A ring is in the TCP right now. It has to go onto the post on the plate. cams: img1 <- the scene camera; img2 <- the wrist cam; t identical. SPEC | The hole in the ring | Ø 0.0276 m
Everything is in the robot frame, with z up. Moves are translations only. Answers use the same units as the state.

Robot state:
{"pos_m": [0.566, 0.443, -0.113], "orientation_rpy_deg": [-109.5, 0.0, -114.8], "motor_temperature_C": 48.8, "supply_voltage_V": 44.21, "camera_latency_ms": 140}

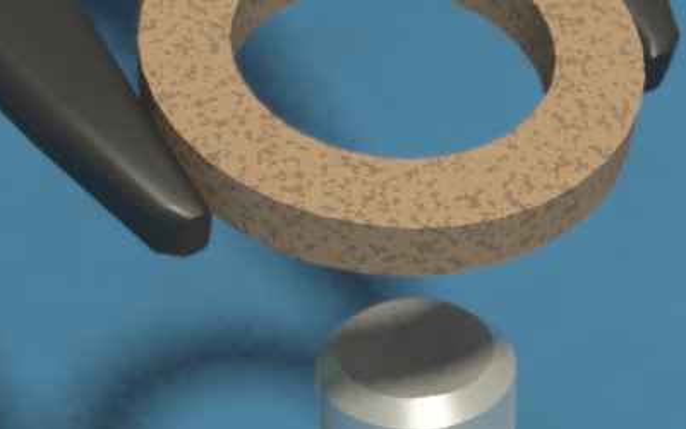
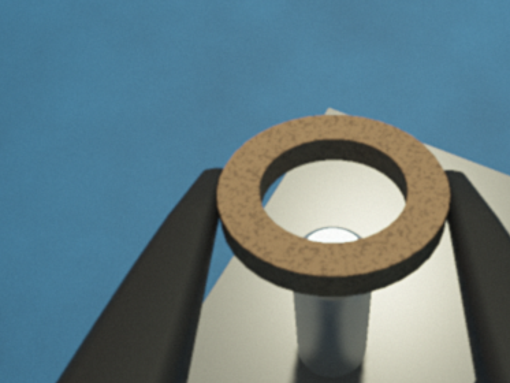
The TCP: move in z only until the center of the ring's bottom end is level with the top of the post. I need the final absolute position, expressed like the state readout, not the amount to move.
[0.566, 0.443, -0.139]
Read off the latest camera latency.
140 ms
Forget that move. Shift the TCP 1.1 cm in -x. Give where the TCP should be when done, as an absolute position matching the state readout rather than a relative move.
[0.555, 0.443, -0.113]
